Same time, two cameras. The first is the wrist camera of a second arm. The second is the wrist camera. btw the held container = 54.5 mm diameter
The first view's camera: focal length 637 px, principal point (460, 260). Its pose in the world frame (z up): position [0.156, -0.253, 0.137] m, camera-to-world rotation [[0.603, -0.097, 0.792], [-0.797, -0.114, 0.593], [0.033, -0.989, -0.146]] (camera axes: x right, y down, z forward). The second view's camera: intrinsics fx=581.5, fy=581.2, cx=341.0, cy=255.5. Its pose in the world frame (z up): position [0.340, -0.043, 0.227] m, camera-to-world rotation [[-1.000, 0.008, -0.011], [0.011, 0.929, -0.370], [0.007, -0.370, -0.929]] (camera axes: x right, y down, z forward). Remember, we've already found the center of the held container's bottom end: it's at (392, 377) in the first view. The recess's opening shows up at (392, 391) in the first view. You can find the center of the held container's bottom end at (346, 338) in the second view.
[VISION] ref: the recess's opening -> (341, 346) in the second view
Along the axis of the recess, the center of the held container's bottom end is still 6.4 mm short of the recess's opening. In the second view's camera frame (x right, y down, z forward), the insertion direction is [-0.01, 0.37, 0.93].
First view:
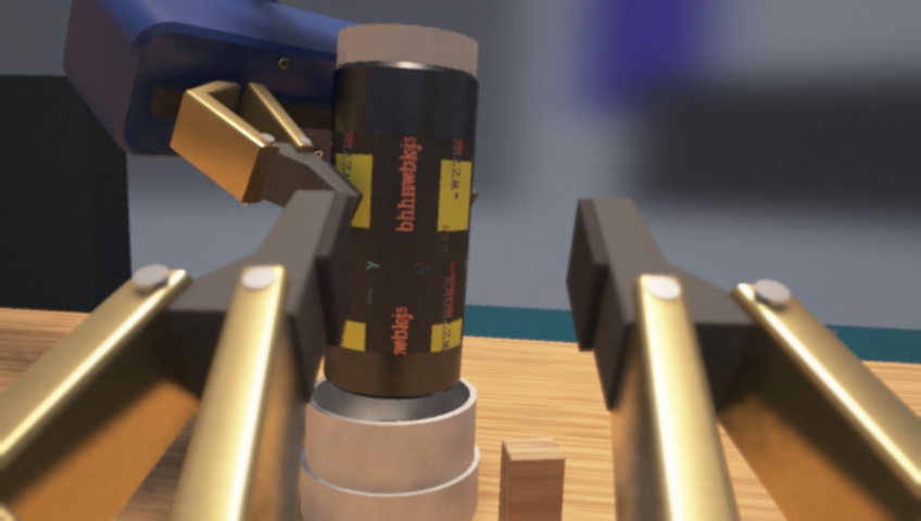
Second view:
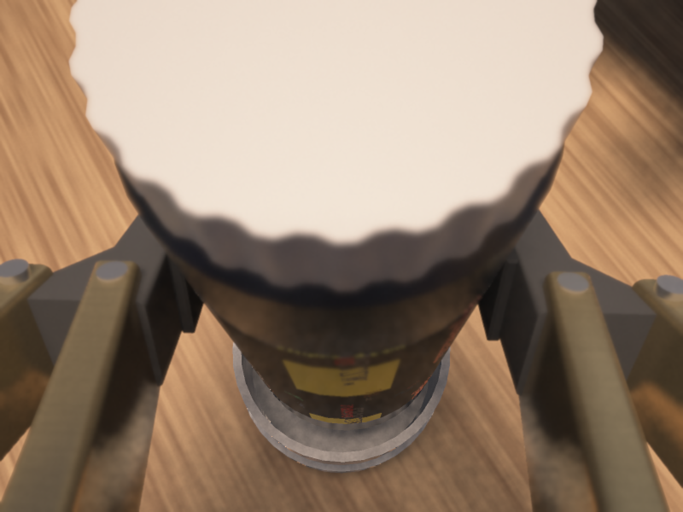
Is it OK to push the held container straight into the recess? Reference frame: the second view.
Yes. It's lined up and straight, so slide it straight in.
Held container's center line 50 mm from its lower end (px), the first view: (398, 253)
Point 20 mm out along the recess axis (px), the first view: (393, 343)
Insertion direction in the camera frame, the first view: [-0.03, 0.99, 0.15]
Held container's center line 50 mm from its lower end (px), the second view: (344, 282)
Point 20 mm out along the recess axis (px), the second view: (342, 330)
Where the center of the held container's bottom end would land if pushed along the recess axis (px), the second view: (345, 343)
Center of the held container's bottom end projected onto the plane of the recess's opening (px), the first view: (392, 392)
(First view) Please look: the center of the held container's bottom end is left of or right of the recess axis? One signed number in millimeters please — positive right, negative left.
-0.1
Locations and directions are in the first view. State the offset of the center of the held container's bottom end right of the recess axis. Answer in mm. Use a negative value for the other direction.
-0.1
